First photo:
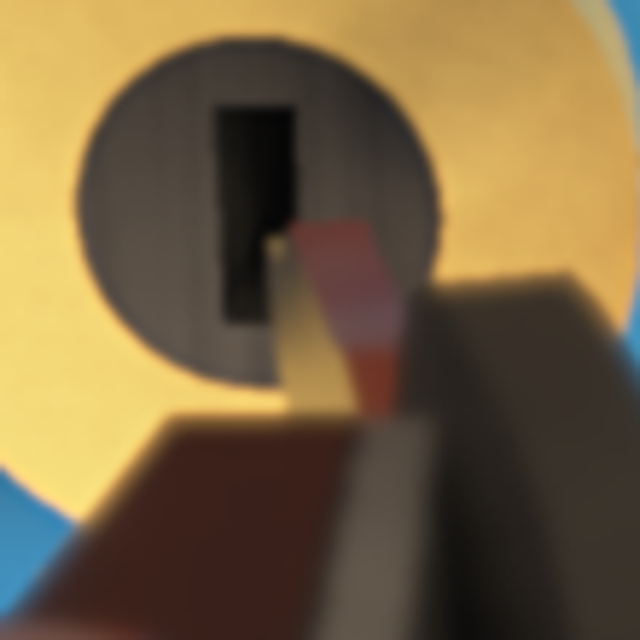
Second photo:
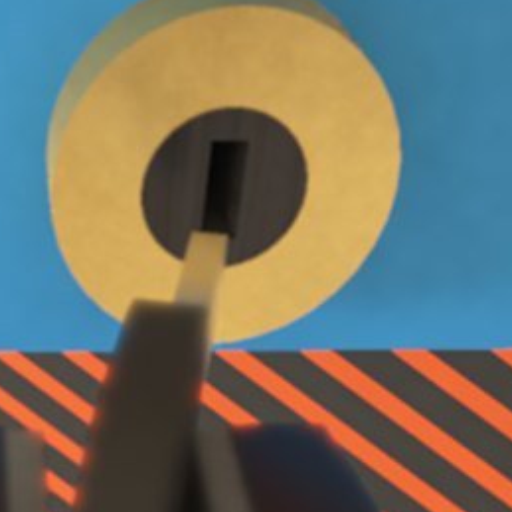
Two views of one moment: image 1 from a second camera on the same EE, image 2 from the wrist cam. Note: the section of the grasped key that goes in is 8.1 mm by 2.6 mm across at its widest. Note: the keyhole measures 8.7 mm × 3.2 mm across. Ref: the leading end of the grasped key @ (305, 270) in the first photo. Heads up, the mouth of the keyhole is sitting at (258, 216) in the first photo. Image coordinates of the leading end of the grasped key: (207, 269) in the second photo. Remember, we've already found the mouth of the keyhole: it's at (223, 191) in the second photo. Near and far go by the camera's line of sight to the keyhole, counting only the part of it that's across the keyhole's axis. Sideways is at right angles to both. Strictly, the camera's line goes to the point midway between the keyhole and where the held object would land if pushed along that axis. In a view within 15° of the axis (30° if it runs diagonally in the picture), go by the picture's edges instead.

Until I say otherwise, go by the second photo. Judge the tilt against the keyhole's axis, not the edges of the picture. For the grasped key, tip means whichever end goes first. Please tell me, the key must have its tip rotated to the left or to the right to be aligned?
To the left.

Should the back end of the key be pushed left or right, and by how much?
Right, 11°

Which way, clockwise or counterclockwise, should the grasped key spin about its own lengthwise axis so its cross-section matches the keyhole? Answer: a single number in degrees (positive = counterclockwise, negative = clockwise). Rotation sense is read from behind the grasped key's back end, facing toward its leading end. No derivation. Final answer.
0

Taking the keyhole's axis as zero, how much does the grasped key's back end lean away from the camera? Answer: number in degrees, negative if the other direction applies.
-9

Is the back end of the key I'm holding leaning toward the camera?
Yes.
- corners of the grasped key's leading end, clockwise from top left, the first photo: (266, 240), (340, 234), (342, 299), (269, 305)
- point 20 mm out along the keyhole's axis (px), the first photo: (197, 394)
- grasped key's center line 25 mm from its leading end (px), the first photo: (438, 576)
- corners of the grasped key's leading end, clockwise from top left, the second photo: (192, 253), (225, 256), (222, 285), (189, 282)
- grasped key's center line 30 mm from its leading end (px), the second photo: (159, 472)
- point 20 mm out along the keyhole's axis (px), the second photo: (265, 307)
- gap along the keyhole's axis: 11.3 mm
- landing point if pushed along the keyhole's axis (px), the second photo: (188, 207)
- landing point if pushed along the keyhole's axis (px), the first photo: (331, 178)

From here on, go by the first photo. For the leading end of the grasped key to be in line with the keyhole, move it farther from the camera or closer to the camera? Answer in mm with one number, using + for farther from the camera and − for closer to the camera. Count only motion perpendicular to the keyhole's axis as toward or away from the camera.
2.3

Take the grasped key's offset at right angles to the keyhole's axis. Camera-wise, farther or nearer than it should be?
Nearer
